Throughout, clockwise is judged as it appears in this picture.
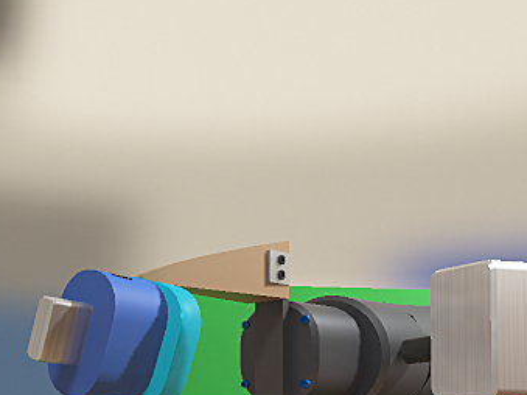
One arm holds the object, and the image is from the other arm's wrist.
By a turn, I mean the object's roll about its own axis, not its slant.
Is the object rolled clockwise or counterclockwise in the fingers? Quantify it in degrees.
clockwise, 18°
